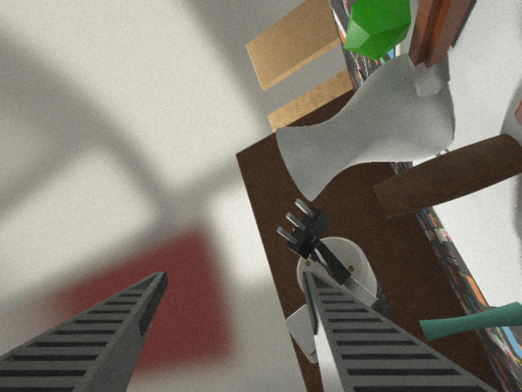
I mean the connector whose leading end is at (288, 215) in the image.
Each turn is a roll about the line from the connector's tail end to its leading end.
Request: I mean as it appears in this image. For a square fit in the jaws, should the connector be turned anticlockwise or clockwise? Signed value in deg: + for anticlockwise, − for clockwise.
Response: -9
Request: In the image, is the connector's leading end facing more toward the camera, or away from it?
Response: toward
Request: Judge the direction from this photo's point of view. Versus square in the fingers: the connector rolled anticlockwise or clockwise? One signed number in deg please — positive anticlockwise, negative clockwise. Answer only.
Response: 9
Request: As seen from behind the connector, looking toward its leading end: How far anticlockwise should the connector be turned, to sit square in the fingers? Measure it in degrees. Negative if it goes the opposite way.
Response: 9
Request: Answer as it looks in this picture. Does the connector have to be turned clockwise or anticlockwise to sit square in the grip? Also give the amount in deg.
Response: 9° clockwise
